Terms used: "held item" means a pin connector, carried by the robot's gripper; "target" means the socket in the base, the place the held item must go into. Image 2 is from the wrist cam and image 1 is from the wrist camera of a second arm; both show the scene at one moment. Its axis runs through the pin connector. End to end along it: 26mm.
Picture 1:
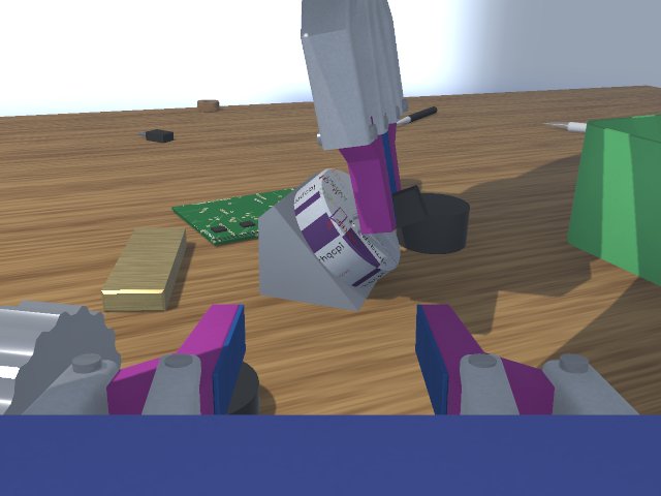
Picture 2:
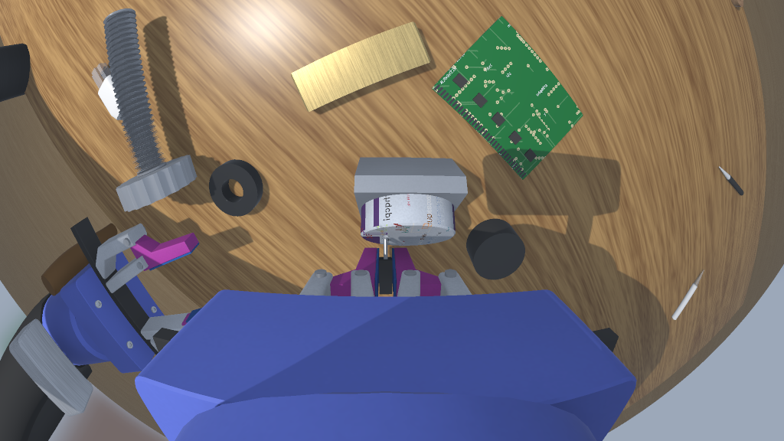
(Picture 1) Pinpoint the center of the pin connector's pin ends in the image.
[356, 223]
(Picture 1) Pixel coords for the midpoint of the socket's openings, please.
[356, 228]
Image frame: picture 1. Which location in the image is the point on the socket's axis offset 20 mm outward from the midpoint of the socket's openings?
[398, 197]
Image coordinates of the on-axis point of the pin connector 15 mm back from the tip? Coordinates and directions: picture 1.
[394, 211]
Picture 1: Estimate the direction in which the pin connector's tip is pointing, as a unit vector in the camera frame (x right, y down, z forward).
[-0.87, 0.28, 0.40]
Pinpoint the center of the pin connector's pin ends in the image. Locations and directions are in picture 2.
[385, 239]
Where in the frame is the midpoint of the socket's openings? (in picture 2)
[385, 237]
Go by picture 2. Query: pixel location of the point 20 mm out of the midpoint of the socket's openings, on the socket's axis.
[385, 279]
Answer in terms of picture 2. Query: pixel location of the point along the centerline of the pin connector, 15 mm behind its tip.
[385, 270]
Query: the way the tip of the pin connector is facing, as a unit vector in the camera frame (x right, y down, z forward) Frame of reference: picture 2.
[0.00, -1.00, -0.02]
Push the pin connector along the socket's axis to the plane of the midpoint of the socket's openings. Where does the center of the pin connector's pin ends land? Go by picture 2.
[385, 236]
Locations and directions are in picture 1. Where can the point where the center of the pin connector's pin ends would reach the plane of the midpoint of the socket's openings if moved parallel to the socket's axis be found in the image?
[353, 225]
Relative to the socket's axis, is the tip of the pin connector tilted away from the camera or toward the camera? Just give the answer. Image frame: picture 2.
Toward
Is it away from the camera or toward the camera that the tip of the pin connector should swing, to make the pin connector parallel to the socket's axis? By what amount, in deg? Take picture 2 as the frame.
Away, 16.6°
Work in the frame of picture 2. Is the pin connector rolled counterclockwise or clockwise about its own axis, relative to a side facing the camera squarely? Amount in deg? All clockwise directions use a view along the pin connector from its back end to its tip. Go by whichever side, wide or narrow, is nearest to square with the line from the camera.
Can't tell exactly from this view: probably between 4.0° clockwise and 28.0° counterclockwise. A closer look or another angle would help.
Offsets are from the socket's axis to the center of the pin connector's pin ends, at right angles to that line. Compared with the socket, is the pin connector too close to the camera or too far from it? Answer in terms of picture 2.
Too close
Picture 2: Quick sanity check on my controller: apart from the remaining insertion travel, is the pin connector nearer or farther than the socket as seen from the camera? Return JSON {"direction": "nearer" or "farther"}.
{"direction": "nearer"}
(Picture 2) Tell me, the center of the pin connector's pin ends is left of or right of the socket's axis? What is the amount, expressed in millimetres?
0.0 mm
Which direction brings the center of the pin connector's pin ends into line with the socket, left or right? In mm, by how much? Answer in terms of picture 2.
0.0 mm
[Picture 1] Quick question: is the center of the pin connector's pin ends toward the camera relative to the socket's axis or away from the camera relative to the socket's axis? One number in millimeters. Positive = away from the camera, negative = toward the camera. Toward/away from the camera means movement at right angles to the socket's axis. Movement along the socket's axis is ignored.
-0.1
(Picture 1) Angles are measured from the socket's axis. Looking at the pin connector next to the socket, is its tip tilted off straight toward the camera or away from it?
Its tip is tilted off toward the camera.
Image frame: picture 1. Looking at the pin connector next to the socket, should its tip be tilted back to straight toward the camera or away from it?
Its tip should be tilted back away from the camera.
